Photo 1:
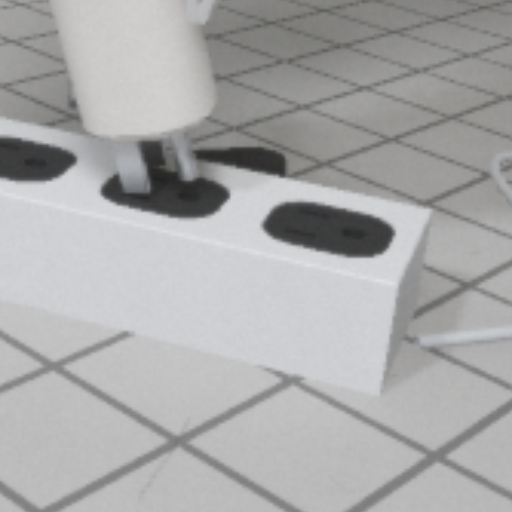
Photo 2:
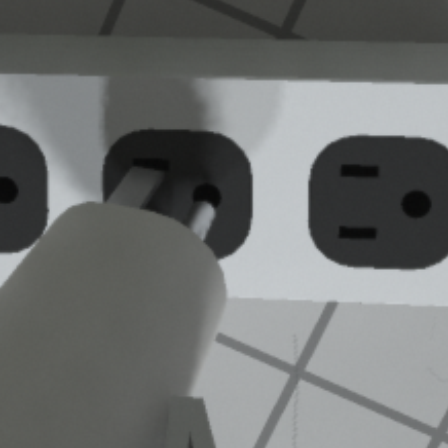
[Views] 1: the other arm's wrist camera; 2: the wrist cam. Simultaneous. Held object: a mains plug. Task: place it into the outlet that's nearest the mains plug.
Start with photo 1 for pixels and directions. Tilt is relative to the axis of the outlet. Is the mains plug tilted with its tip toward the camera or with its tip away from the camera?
It's tilted 5° with its tip away from the camera.
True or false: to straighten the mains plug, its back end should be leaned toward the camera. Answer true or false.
false
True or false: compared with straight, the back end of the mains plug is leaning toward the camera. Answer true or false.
true
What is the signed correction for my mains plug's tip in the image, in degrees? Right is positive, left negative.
-17°
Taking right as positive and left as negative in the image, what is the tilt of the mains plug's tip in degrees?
17°
